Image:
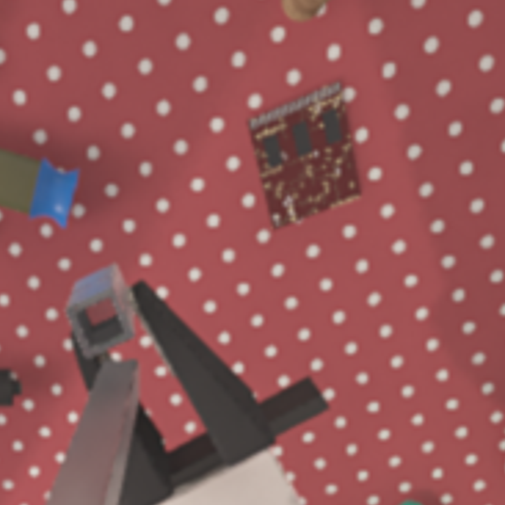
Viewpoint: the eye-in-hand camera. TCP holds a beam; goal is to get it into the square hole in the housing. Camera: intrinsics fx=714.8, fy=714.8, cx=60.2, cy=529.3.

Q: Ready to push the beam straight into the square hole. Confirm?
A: No. Tilt the beam's tail end 4.4° right, pivoting on its tip. Twist it 19.7° counterclockwise, as seen from its tail end. Shift the beam 6.2 mm left and 14.5 mm up in the image. Then push it straight in.
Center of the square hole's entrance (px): [100, 323]
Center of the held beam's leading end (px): [121, 377]
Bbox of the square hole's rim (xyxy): [74, 297, 125, 349]
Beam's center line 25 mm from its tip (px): [113, 405]
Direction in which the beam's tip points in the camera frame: [0.16, -0.46, 0.87]
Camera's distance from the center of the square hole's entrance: 20.1 cm
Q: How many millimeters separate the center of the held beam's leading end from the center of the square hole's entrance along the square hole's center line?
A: Can't tell exactly when looking along the axis: probably 0 to 12 mm. A side view would settle it.
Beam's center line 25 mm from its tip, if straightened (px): [120, 406]
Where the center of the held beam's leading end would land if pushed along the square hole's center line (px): [121, 377]
